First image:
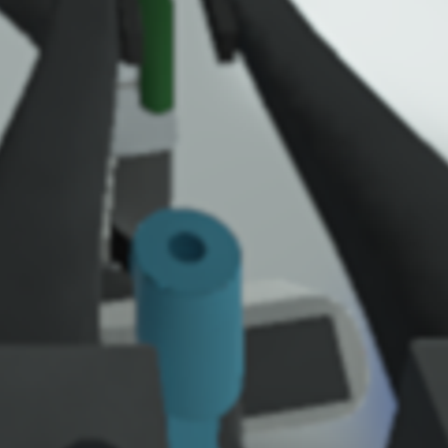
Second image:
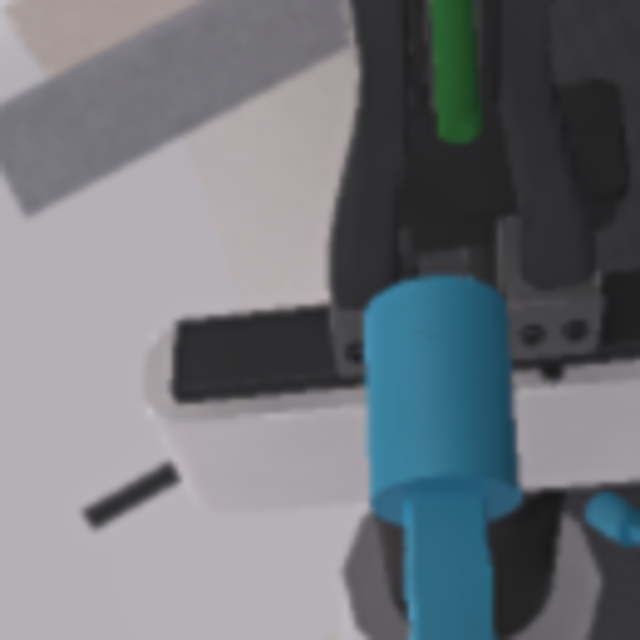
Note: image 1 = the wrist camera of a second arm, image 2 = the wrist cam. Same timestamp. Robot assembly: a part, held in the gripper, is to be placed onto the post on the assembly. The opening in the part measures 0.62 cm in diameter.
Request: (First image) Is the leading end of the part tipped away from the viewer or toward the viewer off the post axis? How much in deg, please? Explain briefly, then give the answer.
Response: Leading end at (186, 247)
30 mm back along its center line: (188, 395)
If it were straight, that would be at (188, 395)
The difference has a component of 0.0 px toward the viewer
At about 5.97 px/mm, that's 0.0 / 5.97 = 0.0 mm
Its rear end leans asin(0.0 / 30) = 0° that way
Answer: 0 degrees

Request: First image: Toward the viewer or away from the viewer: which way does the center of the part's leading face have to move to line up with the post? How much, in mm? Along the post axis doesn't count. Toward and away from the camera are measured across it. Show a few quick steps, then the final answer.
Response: Leading end at (186, 247), post at (156, 107)
Gap along the axis ≈ 25.9 mm
Pushed straight on, it lands at (185, 104)
Its miss has a component of 4.1 px away from the viewer
Scale that way ≈ 4.34 px/mm
Offset = 4.1 / 4.34 = 0.9 mm
Answer: Toward, 0.9 mm

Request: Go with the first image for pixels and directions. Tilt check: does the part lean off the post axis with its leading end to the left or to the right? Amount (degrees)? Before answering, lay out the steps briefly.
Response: Leading end at (186, 247)
30 mm back along its center line: (188, 395)
If it were straight, that would be at (188, 395)
The difference has a component of 0.0 px to the left
At about 6.13 px/mm, that's 0.0 / 6.13 = 0.0 mm
Its rear end leans asin(0.0 / 30) = 0° that way
Answer: 0 degrees

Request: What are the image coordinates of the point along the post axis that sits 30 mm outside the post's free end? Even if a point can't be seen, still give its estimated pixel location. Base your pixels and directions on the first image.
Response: (160, 271)

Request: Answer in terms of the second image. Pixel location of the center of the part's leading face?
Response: (435, 314)

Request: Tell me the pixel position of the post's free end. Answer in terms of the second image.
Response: (460, 133)

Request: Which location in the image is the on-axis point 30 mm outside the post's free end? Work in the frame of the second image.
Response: (473, 342)

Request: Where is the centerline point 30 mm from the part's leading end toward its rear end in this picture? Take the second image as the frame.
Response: (446, 551)

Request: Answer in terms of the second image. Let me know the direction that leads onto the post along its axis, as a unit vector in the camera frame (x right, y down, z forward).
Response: [0.00, -0.95, 0.31]

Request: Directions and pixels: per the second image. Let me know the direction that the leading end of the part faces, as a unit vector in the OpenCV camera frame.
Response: [0.00, -0.95, 0.31]

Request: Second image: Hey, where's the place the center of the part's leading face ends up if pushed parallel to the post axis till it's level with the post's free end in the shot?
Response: (426, 135)
